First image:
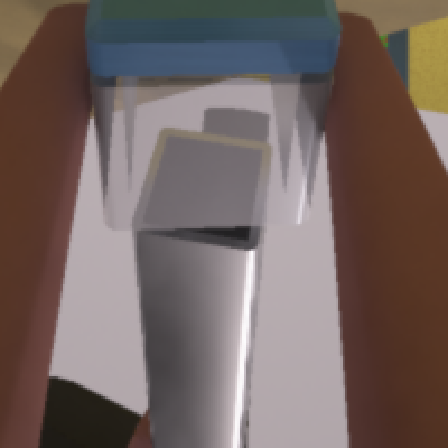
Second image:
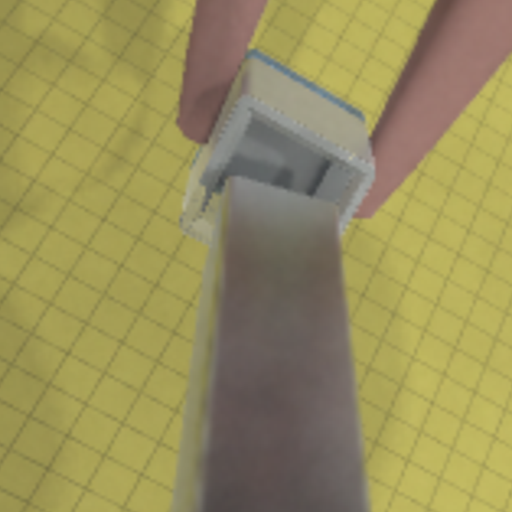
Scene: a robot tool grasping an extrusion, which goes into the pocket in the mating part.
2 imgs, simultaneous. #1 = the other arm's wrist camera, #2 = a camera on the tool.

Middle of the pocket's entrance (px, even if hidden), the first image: (205, 140)
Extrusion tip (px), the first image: (205, 184)
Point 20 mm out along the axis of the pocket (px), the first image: (202, 240)
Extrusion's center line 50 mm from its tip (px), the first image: (203, 367)
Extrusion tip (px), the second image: (269, 243)
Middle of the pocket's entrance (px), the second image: (276, 199)
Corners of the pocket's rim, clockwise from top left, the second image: (251, 119), (354, 177), (298, 273), (199, 221)
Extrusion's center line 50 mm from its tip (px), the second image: (265, 448)
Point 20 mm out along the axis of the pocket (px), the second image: (274, 255)
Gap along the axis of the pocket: 11 mm
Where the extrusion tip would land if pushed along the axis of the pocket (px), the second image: (270, 213)
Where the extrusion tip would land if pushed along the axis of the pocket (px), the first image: (207, 125)

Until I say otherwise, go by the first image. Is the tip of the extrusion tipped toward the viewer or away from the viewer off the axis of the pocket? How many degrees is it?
Toward, 0.6°

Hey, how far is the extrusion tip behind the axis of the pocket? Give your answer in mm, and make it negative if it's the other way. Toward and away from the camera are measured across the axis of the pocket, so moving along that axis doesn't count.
2

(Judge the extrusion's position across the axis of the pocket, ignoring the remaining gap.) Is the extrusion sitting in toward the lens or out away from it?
out

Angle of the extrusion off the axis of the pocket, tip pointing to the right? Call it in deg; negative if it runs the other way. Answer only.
-0.8

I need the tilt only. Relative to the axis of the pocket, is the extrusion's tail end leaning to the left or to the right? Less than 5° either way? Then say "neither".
neither

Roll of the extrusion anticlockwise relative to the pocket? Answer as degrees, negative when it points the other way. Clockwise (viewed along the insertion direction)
12.9

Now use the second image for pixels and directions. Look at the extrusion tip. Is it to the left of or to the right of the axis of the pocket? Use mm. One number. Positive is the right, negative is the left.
-1

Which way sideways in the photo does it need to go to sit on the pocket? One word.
right
